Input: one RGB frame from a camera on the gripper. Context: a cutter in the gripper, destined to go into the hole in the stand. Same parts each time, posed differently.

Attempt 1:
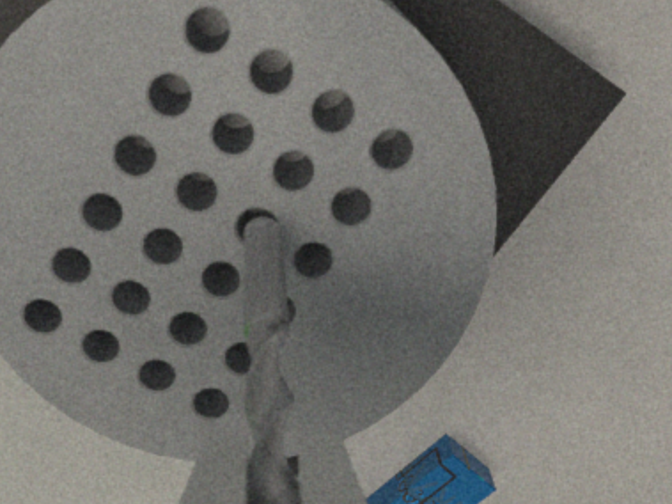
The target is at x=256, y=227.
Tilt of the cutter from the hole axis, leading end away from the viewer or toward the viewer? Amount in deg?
7° toward
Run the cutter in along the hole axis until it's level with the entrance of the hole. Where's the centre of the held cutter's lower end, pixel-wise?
x=262, y=227

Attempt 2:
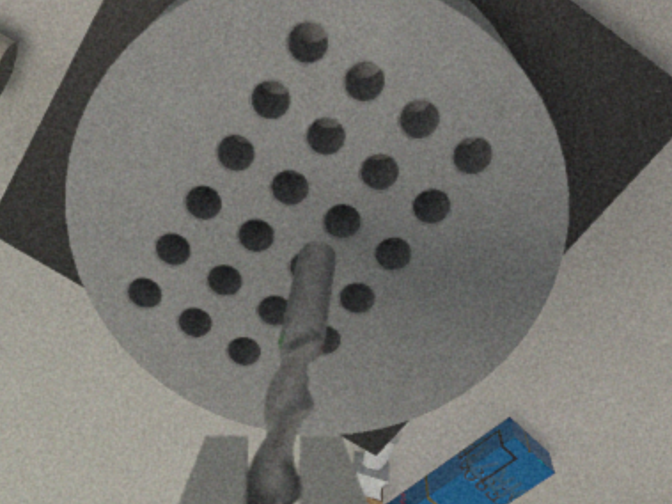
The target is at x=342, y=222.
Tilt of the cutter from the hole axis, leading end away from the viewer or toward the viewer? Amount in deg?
0°
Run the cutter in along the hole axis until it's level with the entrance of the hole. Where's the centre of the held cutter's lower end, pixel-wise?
x=320, y=220

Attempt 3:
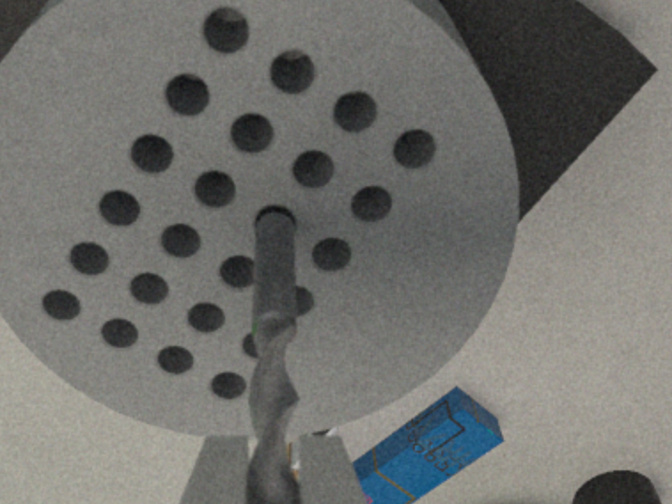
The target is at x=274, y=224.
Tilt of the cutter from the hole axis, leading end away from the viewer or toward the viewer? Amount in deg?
0°
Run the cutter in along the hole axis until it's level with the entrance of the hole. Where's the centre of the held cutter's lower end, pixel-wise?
x=274, y=224

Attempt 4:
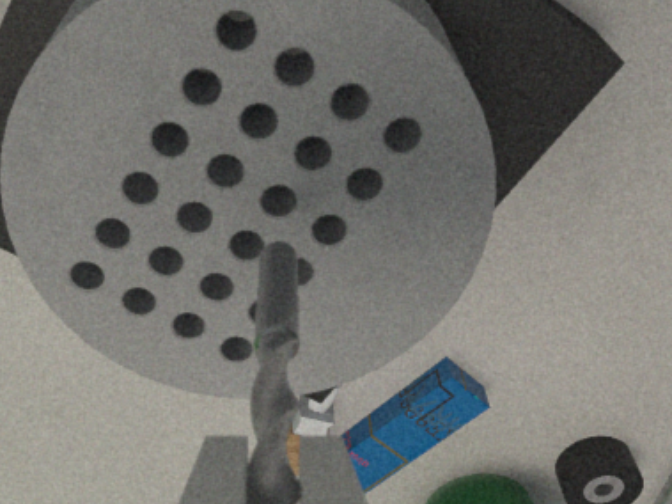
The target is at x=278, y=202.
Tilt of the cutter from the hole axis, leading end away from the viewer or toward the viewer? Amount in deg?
7° away
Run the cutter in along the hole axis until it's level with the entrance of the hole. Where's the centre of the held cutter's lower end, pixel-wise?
x=278, y=201

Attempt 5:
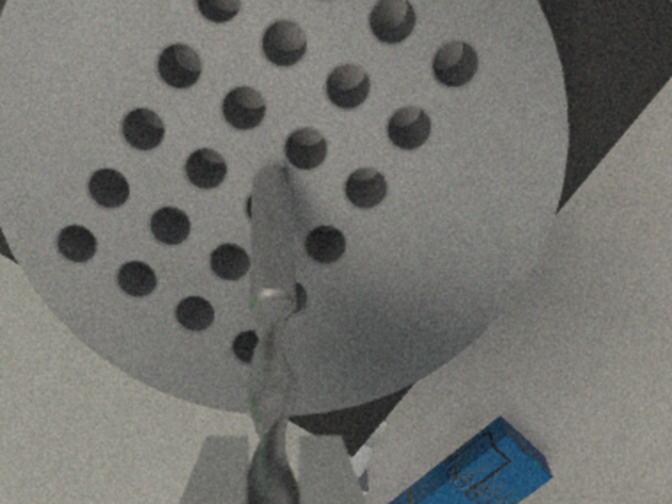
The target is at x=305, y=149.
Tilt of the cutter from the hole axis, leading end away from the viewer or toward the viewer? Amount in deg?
20° toward
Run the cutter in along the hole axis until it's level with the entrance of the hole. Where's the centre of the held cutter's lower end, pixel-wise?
x=272, y=177

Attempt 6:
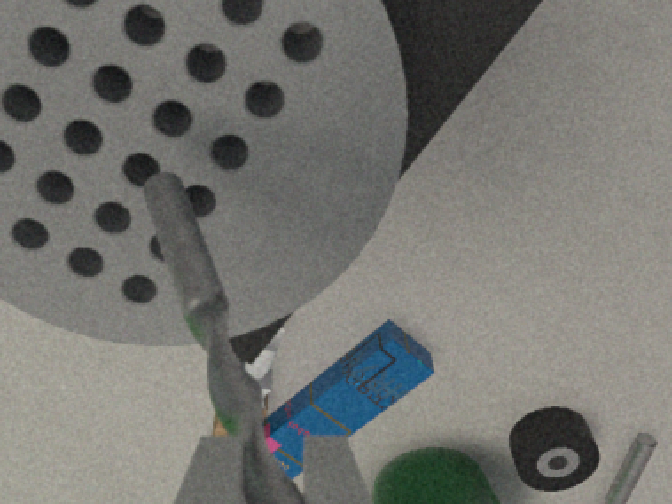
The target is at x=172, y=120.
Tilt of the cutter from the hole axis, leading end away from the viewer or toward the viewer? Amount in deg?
5° toward
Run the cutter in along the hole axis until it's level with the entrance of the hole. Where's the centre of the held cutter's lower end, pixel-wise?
x=174, y=136
